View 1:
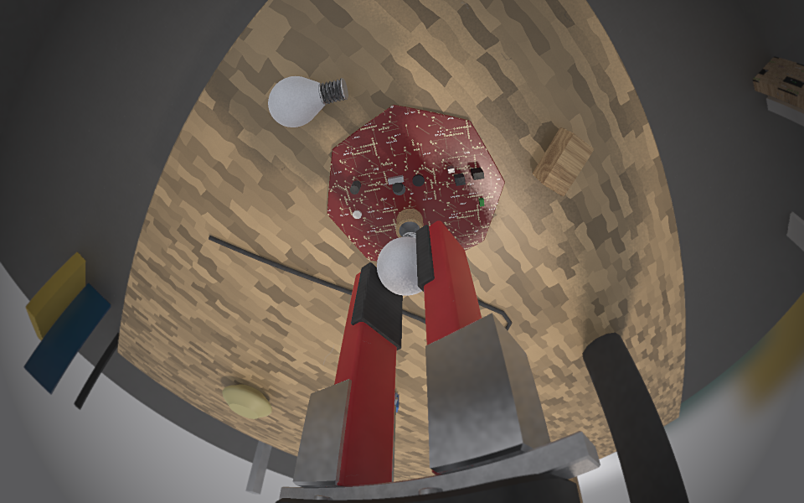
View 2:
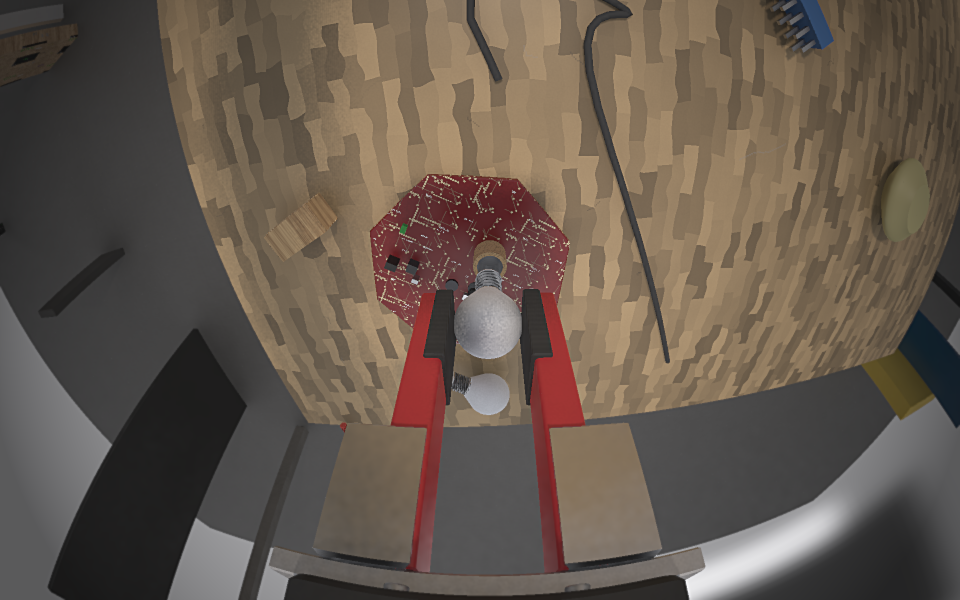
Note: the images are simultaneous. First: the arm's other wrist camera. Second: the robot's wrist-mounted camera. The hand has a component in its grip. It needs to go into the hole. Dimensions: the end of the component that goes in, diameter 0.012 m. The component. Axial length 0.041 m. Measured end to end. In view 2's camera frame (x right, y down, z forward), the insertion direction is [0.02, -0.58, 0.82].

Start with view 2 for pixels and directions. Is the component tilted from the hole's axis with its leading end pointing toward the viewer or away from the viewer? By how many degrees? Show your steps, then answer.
Leading end at [488, 278]
30 mm back along its center line: [488, 328]
If it were straight, that would be at [488, 319]
The difference has a component of 9.8 px away from the viewer
At about 2.0 px/mm, that's 9.8 / 2.0 = 4.9 mm
Its tail end leans asin(4.9 / 30) = 9° that way, so its leading end points toward the viewer
So: Toward, 9°
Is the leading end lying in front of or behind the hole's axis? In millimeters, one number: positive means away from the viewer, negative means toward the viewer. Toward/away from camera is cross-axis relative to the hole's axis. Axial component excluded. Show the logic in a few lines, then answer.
View 2: leading end at [488, 278], hole at [489, 267]
View 1: leading end at [411, 241], hole at [409, 230]
Let g be the gap along the axis, d the offset away from view 2's camera, and s the offset to the right in view 2
s ≈ -0.7 mm
In view 2 it looks 5.0 mm out along the axis: 0.5 g + 0.87 d = 5.0
In view 1 it looks 5.8 mm out along the axis: 0.51 g - 0.67 d + 0.54 s = 5.8
Solving: g = 11.2 mm, d = -0.7 mm
So: -0.7
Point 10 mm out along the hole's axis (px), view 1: [409, 240]
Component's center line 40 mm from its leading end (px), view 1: [403, 279]
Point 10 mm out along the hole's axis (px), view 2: [490, 278]
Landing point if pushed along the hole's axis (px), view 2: [488, 265]
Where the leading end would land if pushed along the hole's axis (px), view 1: [411, 231]
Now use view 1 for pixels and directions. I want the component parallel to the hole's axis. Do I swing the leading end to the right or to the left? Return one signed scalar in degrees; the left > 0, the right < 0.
5
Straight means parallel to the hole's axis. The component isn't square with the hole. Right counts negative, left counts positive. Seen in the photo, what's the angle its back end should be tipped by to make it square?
-5°
